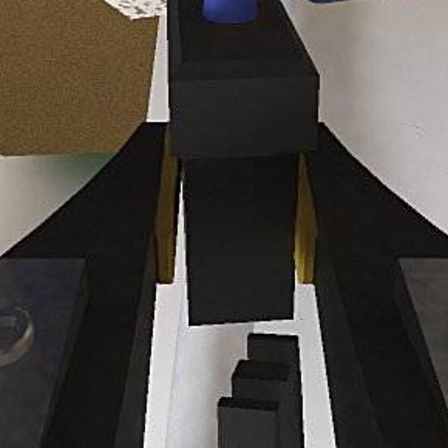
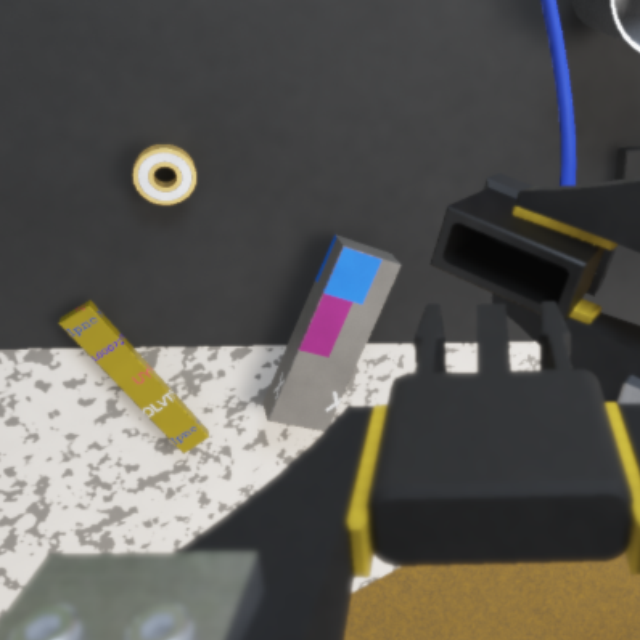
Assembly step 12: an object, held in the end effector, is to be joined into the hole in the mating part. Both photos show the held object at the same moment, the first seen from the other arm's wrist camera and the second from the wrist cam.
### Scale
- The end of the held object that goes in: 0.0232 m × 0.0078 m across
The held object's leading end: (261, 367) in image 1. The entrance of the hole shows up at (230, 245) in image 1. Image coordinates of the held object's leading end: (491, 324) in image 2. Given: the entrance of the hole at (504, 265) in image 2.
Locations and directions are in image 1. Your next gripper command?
Swing the object's tail end 3 deg left and 22 deg to the far side, pivoting on its tip. Roll it 18 deg clockwise, as seen from its tail end. Shift the object 4.6 mm left and 4.4 mm to the far side. Then slide it straight in.
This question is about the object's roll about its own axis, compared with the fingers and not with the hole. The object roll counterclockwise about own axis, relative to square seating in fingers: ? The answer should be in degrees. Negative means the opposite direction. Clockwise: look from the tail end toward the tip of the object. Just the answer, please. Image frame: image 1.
1
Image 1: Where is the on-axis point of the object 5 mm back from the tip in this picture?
(263, 404)
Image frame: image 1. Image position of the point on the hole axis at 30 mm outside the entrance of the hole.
(230, 409)
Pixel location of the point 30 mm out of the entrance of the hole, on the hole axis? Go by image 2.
(437, 317)
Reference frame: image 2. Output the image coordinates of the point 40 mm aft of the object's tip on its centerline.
(499, 497)
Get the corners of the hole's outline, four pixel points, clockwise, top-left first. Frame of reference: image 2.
(453, 220), (571, 270), (555, 311), (441, 260)
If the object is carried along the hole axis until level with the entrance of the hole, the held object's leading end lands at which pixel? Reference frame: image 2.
(521, 294)
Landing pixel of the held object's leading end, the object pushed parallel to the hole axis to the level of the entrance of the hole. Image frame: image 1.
(263, 269)
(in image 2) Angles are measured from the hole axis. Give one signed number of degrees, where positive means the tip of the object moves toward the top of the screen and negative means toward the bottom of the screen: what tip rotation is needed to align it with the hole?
-7
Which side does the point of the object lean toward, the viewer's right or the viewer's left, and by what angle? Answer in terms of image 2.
The viewer's left, 21°
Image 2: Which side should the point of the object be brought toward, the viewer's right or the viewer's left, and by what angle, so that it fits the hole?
The viewer's right, 21°
